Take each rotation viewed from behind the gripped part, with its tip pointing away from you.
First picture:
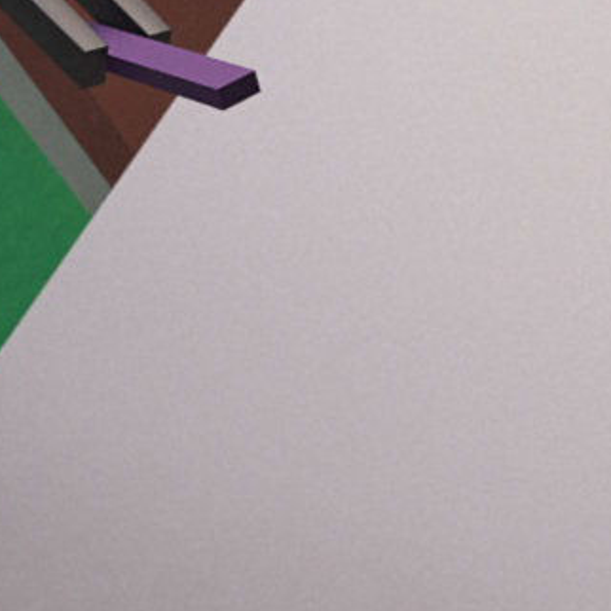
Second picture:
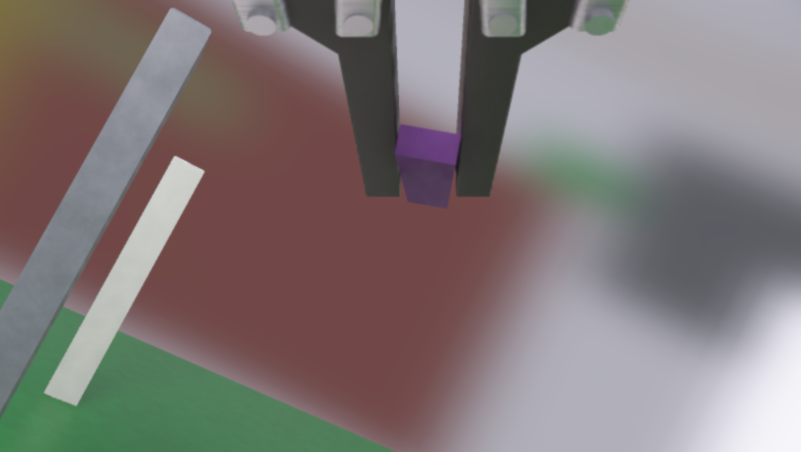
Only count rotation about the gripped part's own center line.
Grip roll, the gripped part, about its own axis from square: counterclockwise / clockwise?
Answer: Clockwise
